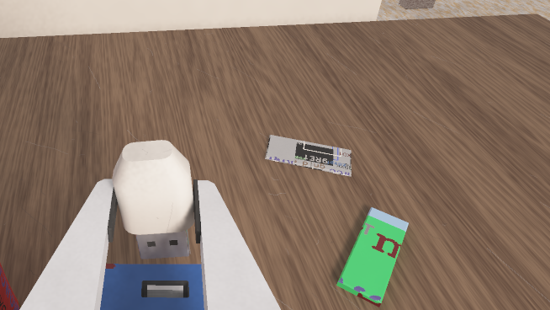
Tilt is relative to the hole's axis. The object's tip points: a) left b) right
b
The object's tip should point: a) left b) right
a
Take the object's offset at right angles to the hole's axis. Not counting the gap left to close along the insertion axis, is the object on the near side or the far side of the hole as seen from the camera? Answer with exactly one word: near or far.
far
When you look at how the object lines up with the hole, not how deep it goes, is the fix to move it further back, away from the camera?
No
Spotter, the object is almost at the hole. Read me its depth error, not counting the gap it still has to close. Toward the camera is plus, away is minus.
-1 mm
